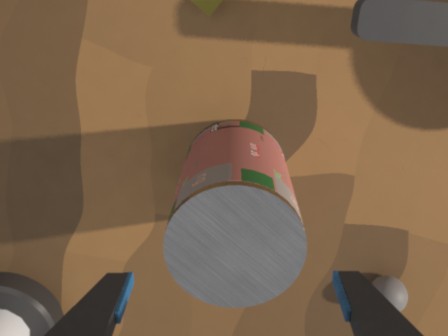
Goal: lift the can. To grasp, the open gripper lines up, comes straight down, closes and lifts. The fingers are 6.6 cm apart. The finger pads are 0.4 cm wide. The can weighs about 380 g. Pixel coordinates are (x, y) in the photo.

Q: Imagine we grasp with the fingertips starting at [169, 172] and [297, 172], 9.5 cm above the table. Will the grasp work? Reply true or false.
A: false
